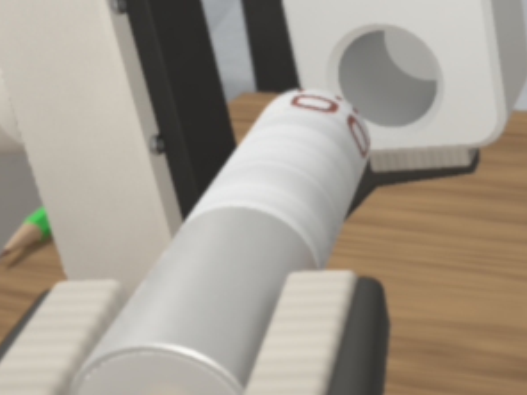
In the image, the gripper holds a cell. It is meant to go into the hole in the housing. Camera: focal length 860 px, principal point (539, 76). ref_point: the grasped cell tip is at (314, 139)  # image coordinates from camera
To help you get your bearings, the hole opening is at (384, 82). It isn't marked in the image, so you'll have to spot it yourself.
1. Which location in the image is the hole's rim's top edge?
(381, 32)
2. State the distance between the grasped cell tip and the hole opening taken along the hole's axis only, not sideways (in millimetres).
27.9 mm
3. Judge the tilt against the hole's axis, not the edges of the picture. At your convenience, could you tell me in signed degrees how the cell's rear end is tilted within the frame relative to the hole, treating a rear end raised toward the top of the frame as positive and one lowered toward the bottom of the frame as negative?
-4°
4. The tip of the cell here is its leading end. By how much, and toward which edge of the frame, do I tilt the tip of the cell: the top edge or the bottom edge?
4° toward the bottom edge
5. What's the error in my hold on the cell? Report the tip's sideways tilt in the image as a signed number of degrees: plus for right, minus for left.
-8°
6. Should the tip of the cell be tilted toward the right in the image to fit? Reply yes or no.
yes
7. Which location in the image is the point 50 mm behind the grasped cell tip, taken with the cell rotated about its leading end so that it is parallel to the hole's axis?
(170, 283)
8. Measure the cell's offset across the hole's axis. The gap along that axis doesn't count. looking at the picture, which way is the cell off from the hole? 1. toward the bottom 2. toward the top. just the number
1
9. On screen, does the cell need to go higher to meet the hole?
Yes
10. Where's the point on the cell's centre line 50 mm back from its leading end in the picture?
(223, 308)
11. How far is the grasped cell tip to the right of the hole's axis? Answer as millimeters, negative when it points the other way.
-4.8
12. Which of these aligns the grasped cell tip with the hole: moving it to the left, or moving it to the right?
Right
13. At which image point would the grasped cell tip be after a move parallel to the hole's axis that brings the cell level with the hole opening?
(363, 90)
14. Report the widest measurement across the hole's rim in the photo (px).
104 px
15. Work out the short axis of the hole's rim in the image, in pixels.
93 px
